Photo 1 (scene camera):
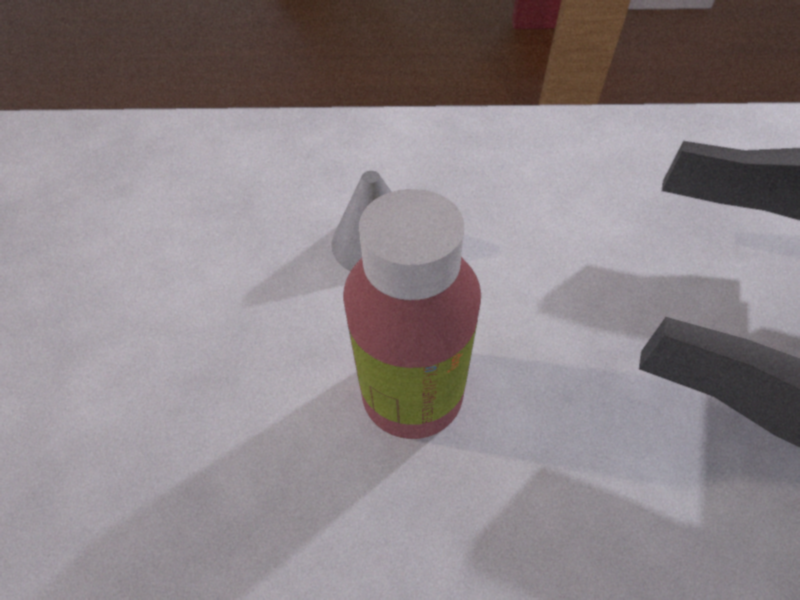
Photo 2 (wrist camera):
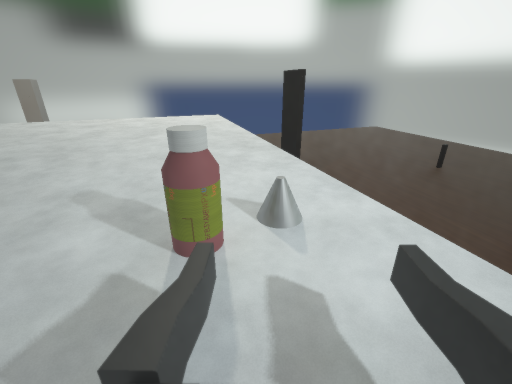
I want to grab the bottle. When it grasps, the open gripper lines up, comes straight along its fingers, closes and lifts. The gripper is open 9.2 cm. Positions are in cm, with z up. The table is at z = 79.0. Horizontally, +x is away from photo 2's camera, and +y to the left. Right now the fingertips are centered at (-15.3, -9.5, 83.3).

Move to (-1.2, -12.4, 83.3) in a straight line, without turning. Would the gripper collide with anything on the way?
No.
